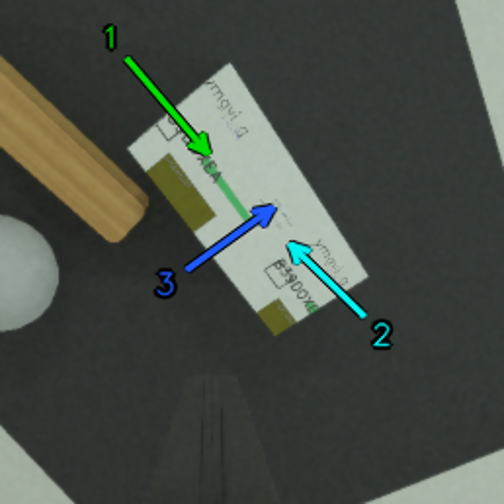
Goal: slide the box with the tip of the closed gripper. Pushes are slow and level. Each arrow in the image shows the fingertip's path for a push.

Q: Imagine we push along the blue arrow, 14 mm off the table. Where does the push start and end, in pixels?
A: From (188, 268) to (271, 208)

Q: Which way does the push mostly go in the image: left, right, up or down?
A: right

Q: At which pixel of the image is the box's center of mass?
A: (250, 200)

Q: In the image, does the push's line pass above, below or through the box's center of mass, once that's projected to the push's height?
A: Below it

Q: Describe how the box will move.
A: It slides, and turns counterclockwise by about 35° (seen from above).
